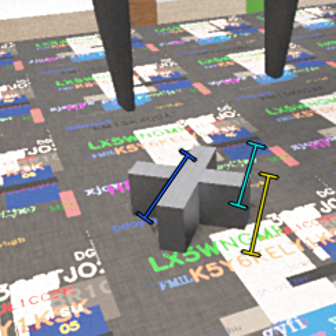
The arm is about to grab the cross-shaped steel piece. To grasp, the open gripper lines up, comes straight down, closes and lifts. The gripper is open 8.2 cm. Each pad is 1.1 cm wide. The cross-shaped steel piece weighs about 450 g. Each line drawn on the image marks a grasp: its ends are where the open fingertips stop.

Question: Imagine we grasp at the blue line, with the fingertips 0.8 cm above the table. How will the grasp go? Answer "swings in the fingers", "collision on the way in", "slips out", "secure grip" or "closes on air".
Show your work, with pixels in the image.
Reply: Open fingertips: (144, 218) and (187, 155)
Way in: clear.
The fingers overlap it by 2.2 cm from their tips.
Width at the pads: 1.9 cm
Once gripped, the pads press on it head-on.
Weight: about 450 g
Center of mass: (189, 195), 2.1 cm horizontally from the middle of where it's gripped
The pads can hold that.
Answer: secure grip
